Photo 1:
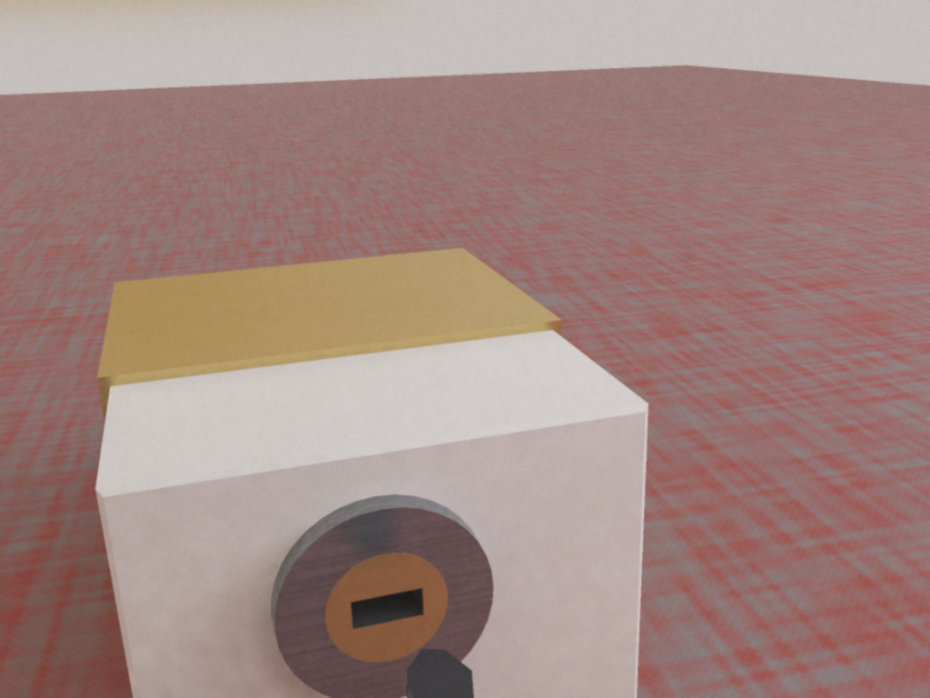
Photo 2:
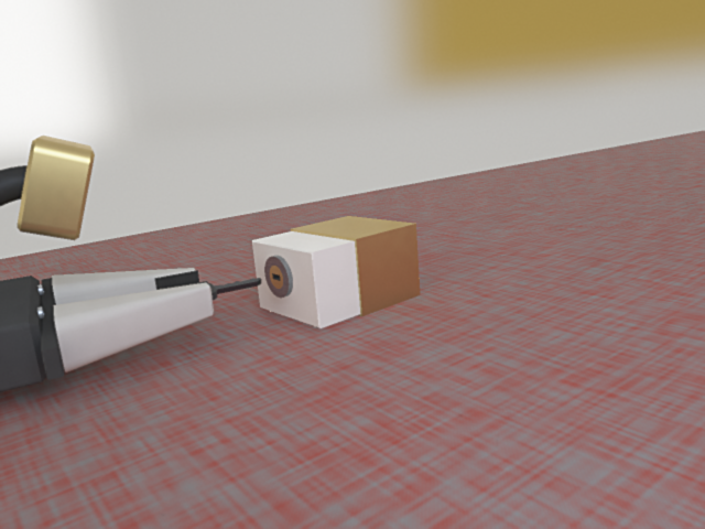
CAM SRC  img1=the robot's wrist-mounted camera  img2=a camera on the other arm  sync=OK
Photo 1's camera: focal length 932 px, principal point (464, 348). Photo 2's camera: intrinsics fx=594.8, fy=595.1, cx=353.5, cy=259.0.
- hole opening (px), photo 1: (387, 608)
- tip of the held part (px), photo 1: (432, 661)
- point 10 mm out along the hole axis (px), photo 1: (411, 668)
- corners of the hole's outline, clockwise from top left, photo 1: (350, 601), (422, 587), (423, 614), (352, 629)
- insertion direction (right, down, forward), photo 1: [-0.29, -0.31, 0.90]
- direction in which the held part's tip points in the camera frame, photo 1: [-0.05, -0.33, 0.94]
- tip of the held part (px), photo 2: (260, 280)
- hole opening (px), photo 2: (276, 277)
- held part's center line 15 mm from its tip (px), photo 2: (233, 286)
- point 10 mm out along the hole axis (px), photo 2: (260, 281)
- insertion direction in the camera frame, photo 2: [0.75, -0.22, 0.62]
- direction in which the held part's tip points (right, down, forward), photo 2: [0.89, -0.18, 0.42]
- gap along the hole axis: 1.09 cm
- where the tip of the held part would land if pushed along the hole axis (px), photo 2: (278, 275)
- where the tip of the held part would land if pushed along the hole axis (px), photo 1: (404, 596)
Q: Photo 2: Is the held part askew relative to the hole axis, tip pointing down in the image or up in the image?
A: down
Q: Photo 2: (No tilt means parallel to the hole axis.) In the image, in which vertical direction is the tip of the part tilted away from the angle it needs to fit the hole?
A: Down
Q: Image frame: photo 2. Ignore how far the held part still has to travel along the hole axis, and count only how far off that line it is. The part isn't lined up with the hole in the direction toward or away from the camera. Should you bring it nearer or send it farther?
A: Farther
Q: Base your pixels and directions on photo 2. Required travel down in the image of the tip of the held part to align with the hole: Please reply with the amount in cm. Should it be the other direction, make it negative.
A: 0.04
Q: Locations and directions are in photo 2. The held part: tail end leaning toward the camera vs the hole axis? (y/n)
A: no
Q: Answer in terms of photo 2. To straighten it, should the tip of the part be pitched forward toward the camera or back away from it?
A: The tip should be pitched back away from the camera.
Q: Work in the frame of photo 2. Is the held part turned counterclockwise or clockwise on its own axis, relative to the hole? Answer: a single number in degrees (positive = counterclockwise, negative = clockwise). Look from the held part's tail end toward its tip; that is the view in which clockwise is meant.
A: -4
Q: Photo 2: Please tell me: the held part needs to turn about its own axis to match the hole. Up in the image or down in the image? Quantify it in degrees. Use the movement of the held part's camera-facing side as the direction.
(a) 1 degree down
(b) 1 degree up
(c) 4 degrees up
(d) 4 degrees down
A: c
